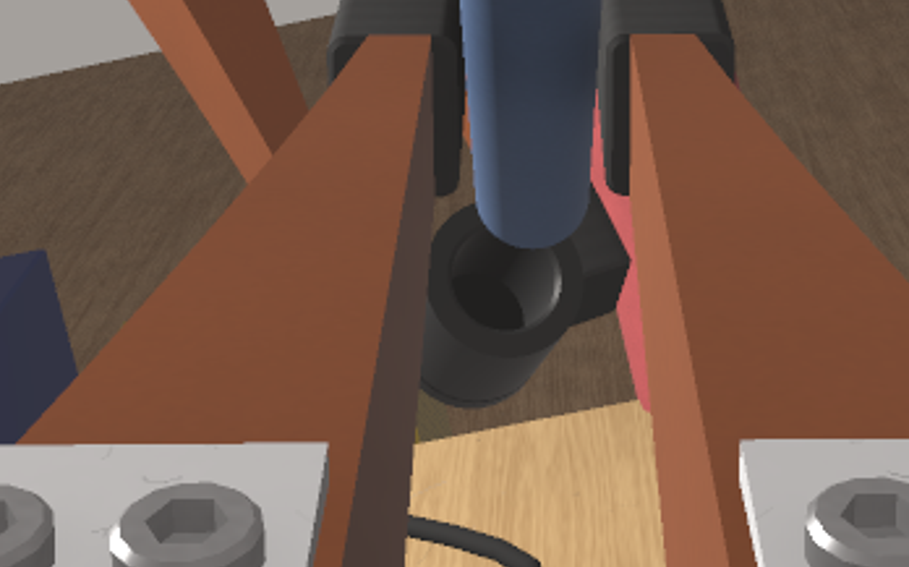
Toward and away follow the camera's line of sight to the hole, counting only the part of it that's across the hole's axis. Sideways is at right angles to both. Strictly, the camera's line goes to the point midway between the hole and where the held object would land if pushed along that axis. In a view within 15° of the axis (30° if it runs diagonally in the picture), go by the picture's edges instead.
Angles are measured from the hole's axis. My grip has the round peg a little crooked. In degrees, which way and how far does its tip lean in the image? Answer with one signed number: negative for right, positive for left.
-10°
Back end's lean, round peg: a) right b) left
b
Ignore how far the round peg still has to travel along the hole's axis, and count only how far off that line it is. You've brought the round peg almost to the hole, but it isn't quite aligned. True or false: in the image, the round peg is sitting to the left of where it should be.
True
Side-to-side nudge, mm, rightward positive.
2 mm
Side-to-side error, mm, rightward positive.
-2 mm
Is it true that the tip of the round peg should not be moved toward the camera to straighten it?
No
